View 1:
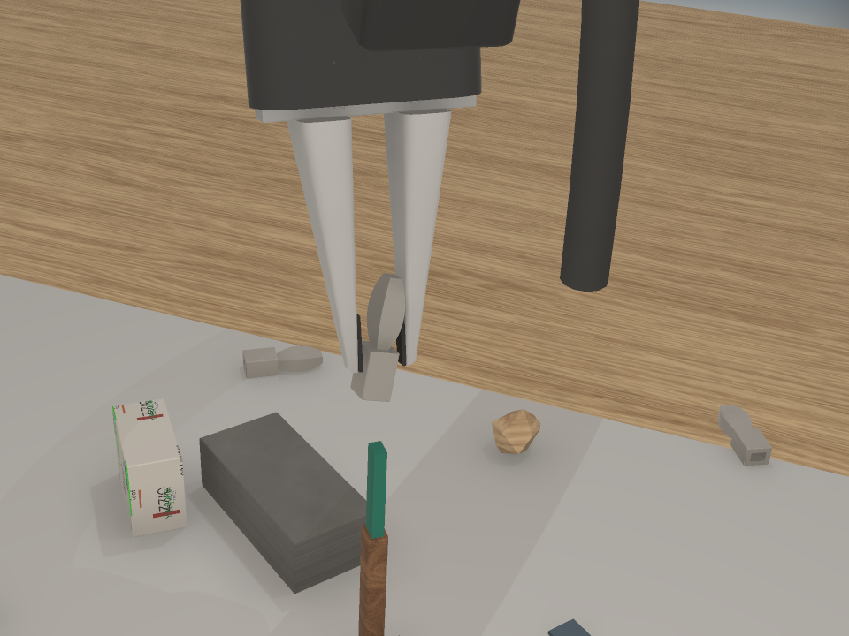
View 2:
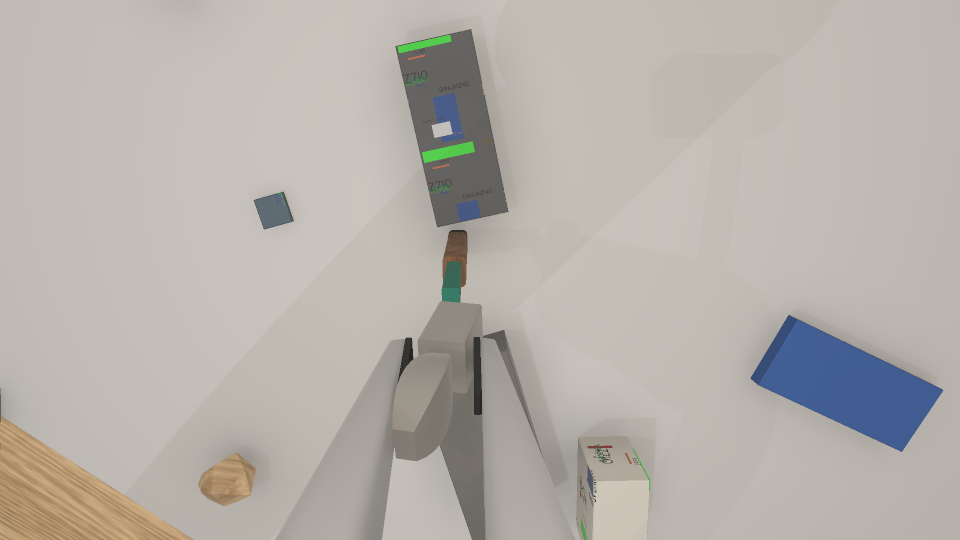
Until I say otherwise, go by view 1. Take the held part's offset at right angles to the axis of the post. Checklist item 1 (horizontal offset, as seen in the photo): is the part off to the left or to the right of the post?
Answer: Left

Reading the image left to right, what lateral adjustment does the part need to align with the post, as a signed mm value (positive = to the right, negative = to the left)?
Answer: +4.5 mm

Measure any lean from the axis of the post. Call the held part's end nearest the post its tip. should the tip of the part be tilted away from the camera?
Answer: yes

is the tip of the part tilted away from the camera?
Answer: no

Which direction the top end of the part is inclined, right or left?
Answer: It is inclined to the right.

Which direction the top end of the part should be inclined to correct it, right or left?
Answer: It should be inclined to the left.

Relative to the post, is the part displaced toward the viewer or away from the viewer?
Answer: Toward the viewer

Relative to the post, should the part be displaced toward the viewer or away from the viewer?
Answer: Away from the viewer

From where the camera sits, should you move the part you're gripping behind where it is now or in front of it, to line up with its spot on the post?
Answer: Behind
